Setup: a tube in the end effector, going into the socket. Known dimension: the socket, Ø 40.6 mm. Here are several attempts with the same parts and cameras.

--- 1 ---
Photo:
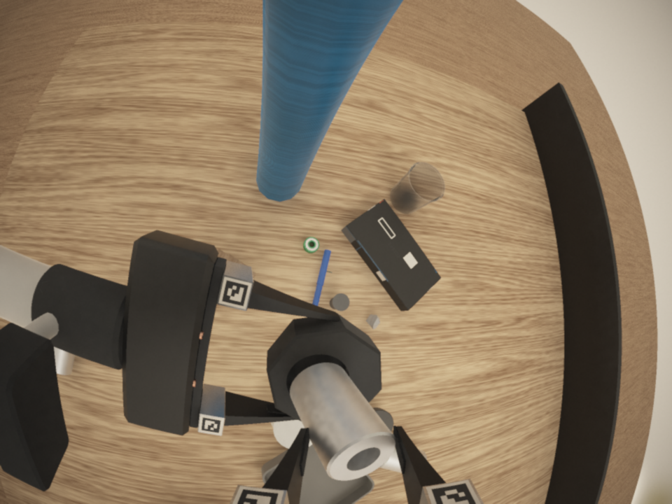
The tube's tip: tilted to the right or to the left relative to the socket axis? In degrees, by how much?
10.7 degrees left

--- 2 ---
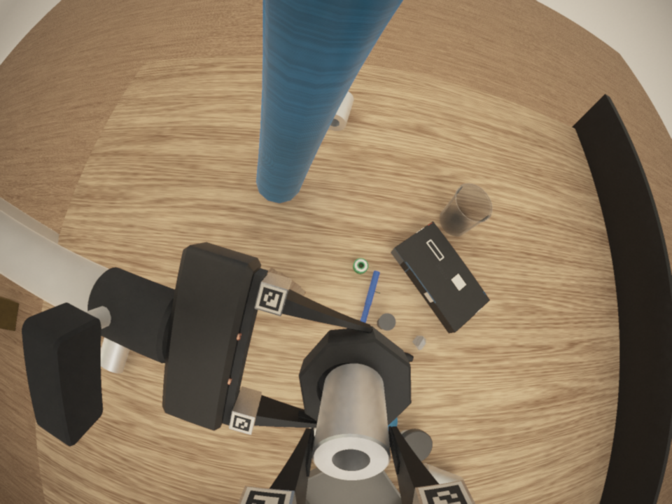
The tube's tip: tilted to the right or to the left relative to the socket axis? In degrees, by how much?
3.3 degrees right

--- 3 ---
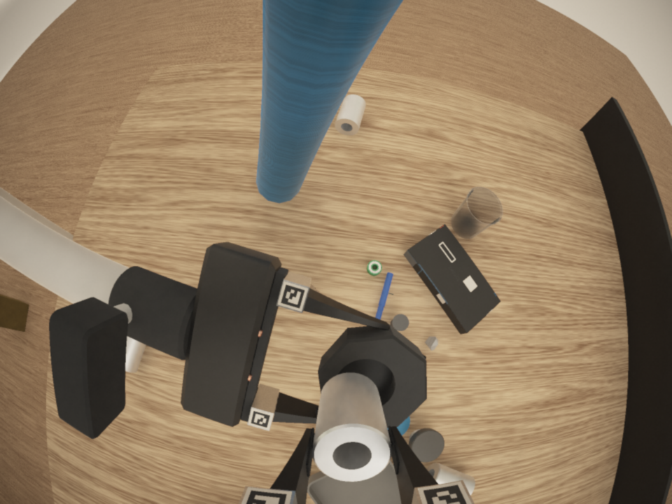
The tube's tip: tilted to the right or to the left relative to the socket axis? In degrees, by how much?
1.7 degrees left

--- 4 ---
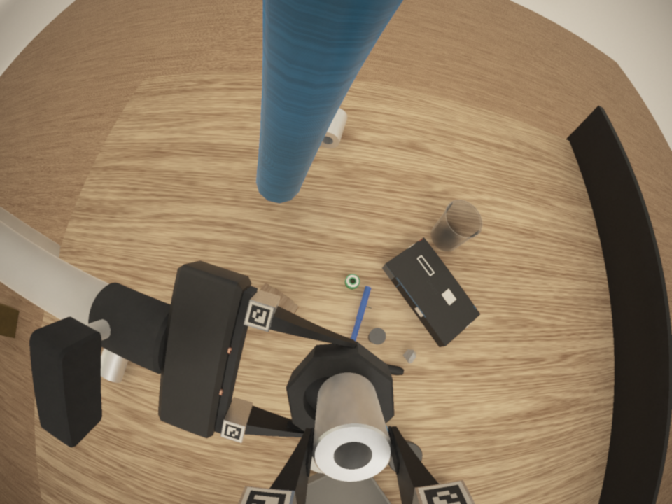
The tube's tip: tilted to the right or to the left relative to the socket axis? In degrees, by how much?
2.0 degrees left

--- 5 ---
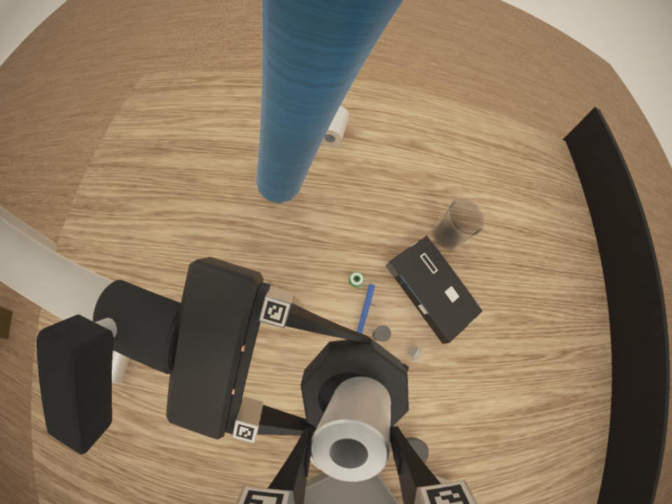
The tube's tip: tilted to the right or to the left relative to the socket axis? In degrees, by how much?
9.7 degrees right

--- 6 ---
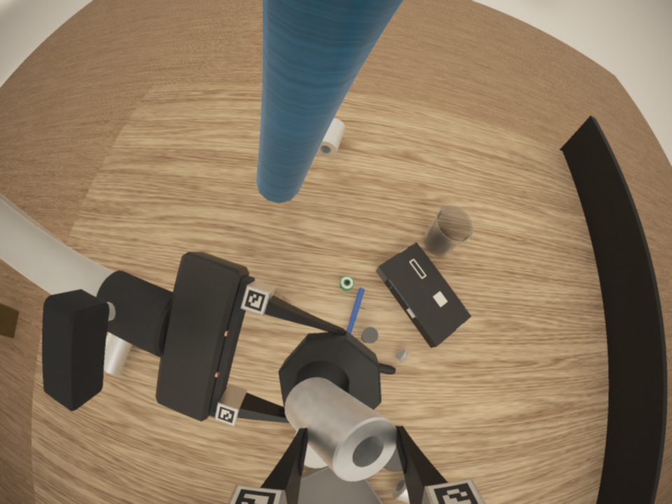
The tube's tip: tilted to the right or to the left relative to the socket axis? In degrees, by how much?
30.8 degrees left

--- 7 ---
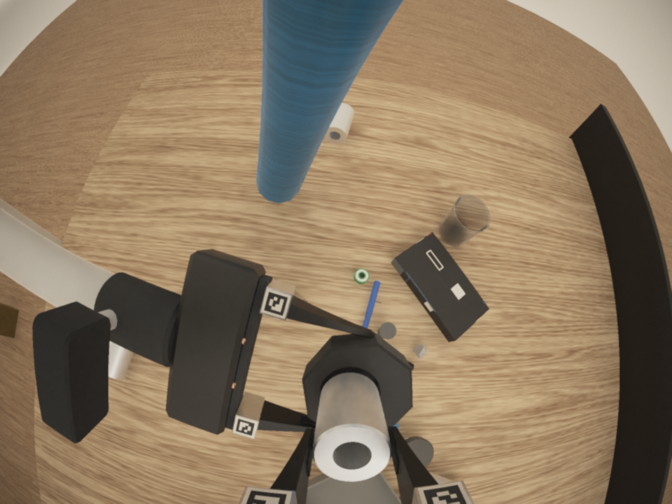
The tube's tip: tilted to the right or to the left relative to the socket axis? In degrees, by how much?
0.1 degrees right

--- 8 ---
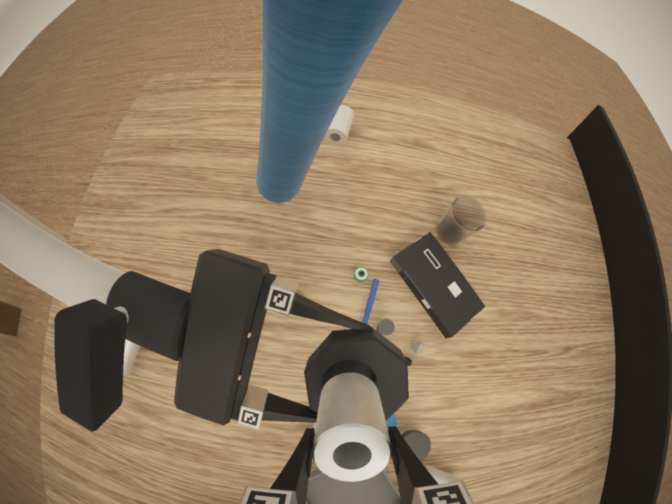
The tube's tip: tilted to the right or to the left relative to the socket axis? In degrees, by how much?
0.0 degrees
